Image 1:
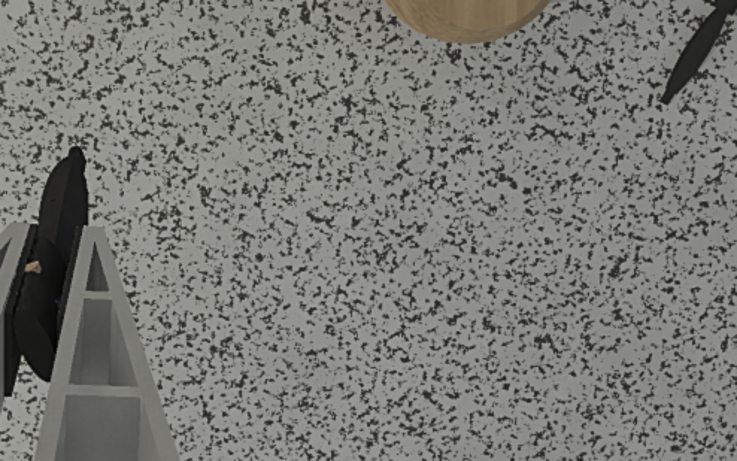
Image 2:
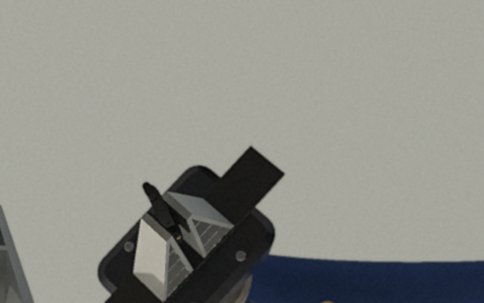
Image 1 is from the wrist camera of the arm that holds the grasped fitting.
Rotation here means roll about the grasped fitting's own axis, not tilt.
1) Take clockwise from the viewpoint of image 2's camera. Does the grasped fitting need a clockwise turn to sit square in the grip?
no
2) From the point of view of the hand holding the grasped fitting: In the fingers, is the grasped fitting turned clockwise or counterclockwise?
counterclockwise
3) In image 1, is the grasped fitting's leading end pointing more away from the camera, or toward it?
away
